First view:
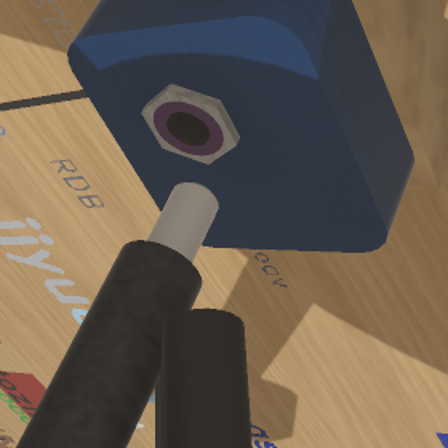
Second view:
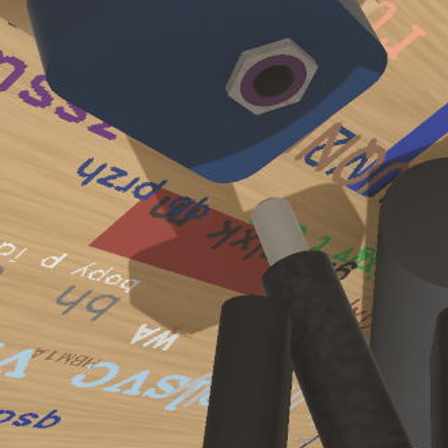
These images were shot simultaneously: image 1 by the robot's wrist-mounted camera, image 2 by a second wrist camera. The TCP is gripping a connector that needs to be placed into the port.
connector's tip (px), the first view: [198, 194]
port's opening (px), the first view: [188, 129]
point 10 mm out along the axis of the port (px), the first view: [157, 186]
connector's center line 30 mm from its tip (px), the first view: [85, 418]
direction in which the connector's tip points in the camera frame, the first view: [0.43, -0.74, 0.52]
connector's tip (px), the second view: [268, 206]
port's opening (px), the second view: [273, 81]
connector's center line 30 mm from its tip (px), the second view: [349, 403]
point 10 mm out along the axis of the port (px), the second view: [298, 133]
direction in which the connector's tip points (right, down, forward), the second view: [-0.37, -0.78, 0.50]
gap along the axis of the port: 14.3 mm
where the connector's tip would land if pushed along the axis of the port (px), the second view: [236, 130]
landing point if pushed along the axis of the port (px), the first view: [242, 106]

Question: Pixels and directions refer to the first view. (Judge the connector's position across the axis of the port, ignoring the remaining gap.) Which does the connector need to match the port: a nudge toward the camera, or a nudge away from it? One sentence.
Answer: It needs a nudge away from the camera.

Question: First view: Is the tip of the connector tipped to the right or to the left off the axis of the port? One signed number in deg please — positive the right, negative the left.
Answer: 0
